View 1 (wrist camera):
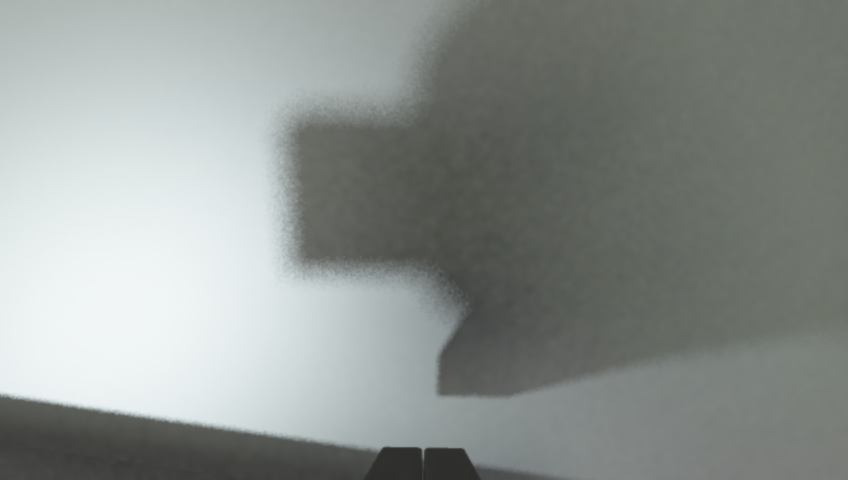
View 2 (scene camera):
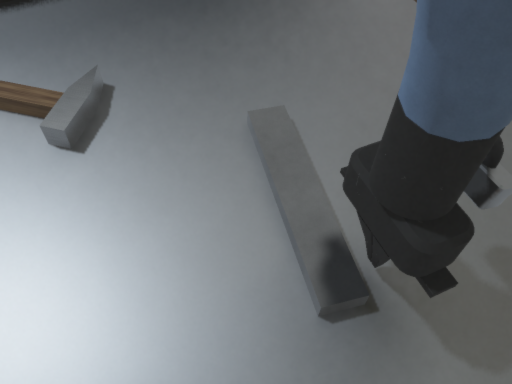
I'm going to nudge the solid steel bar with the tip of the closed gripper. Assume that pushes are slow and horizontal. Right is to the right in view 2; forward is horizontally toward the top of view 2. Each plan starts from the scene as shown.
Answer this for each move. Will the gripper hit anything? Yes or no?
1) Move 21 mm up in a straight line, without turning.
No
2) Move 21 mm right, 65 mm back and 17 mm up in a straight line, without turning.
No
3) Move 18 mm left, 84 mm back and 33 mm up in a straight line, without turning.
No
